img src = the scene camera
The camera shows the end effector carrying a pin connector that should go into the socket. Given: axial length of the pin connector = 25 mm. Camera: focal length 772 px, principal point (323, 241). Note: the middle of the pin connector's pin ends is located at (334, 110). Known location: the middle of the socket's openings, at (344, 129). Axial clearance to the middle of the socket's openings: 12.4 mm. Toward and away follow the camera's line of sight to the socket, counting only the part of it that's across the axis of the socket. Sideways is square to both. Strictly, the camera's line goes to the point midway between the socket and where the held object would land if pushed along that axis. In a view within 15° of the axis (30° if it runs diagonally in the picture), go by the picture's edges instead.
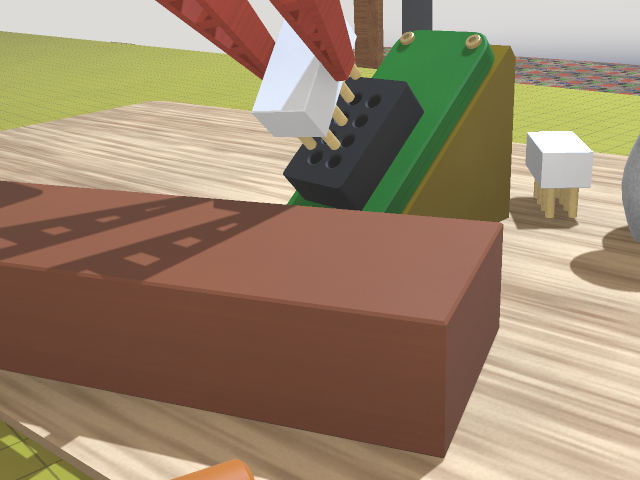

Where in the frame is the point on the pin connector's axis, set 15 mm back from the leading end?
(311, 80)
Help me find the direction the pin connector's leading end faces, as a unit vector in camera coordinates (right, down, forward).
[0.44, 0.41, 0.79]
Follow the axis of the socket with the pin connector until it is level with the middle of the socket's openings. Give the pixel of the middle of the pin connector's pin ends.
(353, 136)
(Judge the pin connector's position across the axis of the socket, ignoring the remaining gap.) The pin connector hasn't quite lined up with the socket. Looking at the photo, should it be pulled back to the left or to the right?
It should be pulled back to the left.
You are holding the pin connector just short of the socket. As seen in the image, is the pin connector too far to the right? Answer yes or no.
Yes
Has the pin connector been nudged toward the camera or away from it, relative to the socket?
Toward it
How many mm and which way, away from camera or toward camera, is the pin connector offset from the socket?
6 mm toward the camera.
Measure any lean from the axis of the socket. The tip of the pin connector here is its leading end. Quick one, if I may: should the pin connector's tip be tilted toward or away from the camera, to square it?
Toward
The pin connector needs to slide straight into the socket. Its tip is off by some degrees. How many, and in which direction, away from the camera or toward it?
10.3 degrees, away from the camera.
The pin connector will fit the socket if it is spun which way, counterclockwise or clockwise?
clockwise
